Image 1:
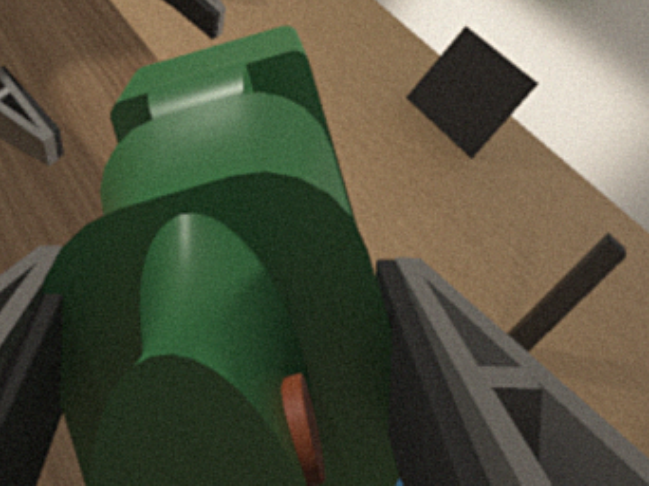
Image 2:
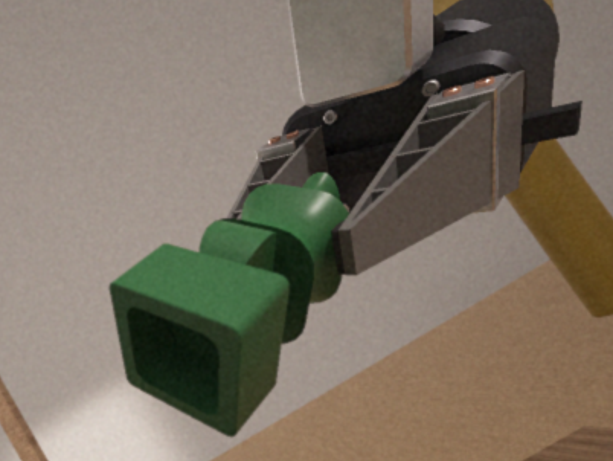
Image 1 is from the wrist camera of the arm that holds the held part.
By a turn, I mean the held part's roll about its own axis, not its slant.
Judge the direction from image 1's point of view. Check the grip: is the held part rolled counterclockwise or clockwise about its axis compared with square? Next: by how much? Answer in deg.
19 deg counterclockwise
